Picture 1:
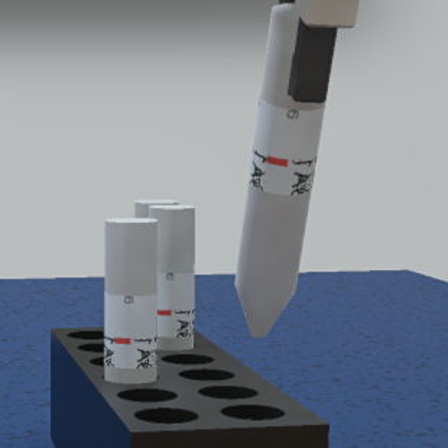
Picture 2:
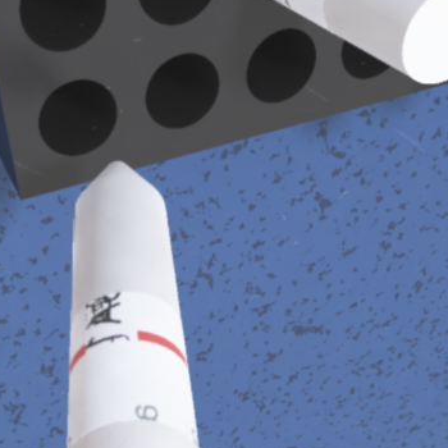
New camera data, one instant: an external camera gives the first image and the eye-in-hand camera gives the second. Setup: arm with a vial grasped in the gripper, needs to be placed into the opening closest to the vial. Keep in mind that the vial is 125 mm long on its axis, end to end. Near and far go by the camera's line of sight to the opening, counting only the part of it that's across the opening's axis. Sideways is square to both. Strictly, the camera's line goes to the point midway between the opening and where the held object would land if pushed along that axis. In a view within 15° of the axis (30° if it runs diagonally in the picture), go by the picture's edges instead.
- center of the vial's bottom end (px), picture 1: [258, 334]
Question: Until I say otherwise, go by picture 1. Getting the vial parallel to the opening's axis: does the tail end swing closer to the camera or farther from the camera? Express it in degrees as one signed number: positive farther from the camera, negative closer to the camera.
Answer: 17
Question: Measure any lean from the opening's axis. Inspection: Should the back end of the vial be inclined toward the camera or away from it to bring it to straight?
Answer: The back end should be inclined 17° away from the camera.
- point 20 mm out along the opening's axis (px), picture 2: [100, 148]
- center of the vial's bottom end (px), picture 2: [117, 170]
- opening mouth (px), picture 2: [78, 118]
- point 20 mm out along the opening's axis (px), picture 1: [253, 361]
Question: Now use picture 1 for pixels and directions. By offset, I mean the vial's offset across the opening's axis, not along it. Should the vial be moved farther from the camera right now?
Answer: No
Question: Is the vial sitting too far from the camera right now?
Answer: Yes
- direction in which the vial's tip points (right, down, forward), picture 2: [0.00, -0.60, 0.80]
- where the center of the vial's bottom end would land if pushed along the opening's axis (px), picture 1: [256, 411]
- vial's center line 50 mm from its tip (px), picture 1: [275, 214]
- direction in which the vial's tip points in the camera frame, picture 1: [-0.06, 0.90, 0.44]
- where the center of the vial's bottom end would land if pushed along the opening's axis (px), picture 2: [83, 123]
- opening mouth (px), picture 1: [252, 412]
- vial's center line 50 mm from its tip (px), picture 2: [124, 293]
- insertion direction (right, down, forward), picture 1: [0.00, 0.99, 0.13]
